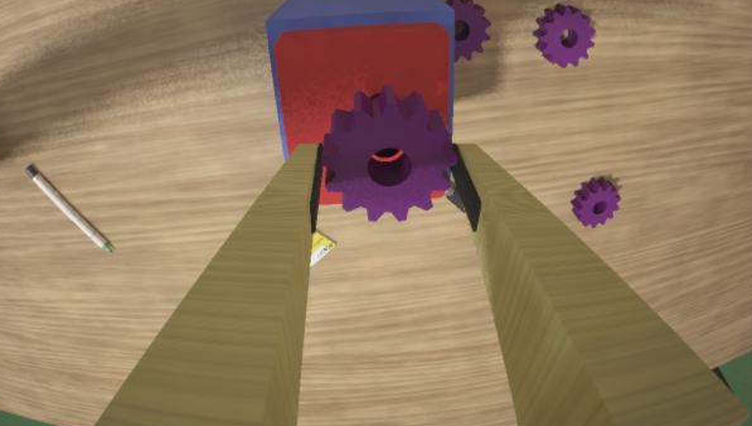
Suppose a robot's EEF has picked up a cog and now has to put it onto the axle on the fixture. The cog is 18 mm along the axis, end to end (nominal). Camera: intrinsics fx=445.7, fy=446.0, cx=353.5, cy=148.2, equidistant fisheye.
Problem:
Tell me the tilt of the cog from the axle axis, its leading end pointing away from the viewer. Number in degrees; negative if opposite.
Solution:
0
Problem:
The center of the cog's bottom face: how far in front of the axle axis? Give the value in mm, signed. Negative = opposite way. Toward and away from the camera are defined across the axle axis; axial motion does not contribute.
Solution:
0.8
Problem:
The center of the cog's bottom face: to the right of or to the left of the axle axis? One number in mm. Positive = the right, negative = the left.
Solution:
0.2
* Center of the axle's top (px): [385, 143]
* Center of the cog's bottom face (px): [386, 143]
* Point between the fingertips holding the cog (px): [387, 155]
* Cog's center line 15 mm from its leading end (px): [389, 163]
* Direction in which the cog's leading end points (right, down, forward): [-0.01, -0.46, 0.89]
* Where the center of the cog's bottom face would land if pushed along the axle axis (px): [385, 141]
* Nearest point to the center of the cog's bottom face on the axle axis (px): [385, 145]
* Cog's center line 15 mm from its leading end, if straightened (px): [388, 163]
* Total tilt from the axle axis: 1°
